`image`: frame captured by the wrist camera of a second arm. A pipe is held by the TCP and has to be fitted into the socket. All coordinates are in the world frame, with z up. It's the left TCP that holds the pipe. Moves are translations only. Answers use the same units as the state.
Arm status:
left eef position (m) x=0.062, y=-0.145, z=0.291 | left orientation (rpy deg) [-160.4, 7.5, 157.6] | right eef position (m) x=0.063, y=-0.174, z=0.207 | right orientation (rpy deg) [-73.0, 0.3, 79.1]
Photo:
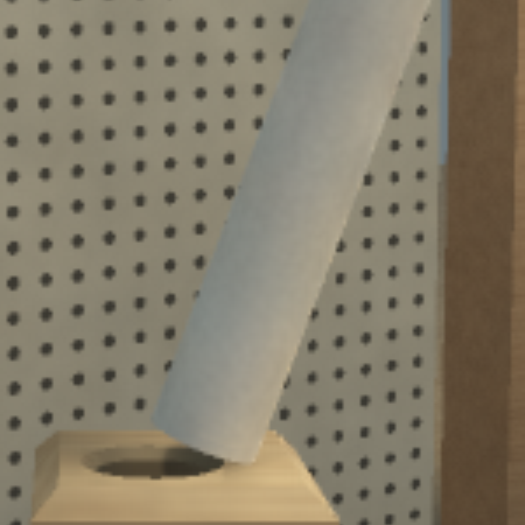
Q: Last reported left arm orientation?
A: [-160.4, 7.5, 157.6]
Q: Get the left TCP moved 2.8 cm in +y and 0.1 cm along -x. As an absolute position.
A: x=0.061, y=-0.117, z=0.291
